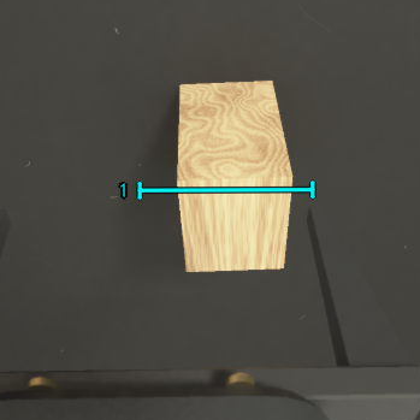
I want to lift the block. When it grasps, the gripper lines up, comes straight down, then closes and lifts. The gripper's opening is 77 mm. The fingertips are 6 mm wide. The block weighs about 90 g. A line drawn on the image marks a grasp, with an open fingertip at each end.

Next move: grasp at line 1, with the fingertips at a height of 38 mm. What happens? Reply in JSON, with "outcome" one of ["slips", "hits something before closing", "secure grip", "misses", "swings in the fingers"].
{"outcome": "secure grip"}
